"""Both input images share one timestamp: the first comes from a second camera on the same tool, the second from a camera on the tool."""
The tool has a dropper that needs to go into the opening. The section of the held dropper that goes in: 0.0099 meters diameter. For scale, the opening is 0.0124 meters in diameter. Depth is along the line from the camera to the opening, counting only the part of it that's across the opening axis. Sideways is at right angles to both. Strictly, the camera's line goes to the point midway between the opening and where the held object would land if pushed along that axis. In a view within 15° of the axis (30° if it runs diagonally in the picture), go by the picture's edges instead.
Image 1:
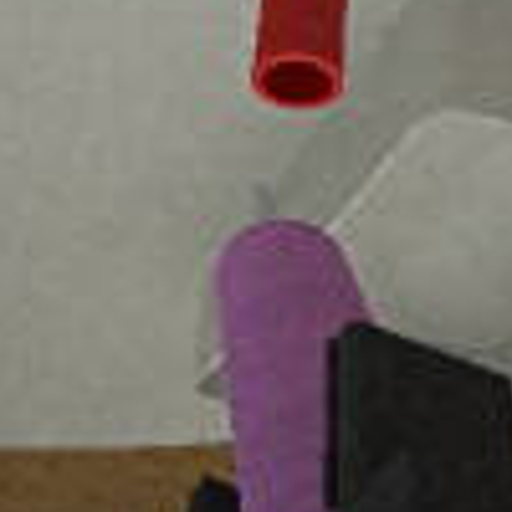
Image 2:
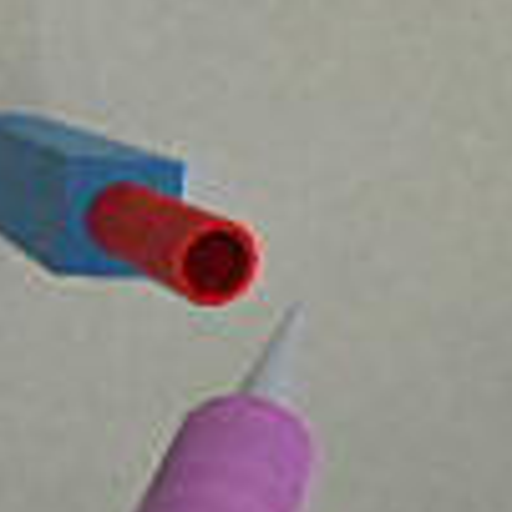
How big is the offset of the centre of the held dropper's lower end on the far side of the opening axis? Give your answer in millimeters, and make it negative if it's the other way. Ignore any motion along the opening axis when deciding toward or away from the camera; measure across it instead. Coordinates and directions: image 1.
1

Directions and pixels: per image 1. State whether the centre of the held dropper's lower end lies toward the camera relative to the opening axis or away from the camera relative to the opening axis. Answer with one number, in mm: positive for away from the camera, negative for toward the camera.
1

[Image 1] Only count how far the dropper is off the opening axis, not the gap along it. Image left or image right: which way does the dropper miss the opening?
Image left

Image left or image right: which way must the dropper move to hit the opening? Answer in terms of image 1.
Image right

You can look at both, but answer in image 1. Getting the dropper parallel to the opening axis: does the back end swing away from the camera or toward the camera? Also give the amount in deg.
Away, 39°

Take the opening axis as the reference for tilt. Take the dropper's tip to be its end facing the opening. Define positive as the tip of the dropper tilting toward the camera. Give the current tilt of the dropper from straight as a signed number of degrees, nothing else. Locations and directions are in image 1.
-39

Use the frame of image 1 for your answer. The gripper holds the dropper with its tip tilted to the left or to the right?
The tip is tilted to the left.

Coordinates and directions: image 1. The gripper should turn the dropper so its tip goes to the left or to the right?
So the tip goes to the right.
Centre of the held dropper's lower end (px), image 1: (259, 188)
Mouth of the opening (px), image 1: (297, 82)
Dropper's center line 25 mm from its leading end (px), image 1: (271, 236)
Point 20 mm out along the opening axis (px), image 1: (289, 172)
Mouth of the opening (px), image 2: (215, 263)
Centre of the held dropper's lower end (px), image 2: (297, 309)
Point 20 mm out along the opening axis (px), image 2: (270, 287)
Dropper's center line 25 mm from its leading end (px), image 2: (268, 386)
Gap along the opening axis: 23 mm
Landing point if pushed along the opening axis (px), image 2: (232, 280)
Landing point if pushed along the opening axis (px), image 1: (270, 84)
